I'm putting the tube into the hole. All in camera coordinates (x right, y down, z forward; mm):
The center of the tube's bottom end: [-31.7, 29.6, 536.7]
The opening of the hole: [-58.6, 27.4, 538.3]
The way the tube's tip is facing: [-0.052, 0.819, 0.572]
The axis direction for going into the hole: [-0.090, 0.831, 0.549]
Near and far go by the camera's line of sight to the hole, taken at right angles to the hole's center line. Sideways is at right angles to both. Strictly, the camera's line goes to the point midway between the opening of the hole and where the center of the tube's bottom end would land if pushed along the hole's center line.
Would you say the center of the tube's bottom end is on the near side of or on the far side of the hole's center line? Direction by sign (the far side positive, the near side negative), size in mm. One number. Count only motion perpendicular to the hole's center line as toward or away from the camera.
-3.5
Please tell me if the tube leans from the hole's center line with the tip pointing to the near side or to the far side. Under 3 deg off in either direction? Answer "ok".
ok
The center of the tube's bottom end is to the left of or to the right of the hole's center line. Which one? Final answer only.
Right
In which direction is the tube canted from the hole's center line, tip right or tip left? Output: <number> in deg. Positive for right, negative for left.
2
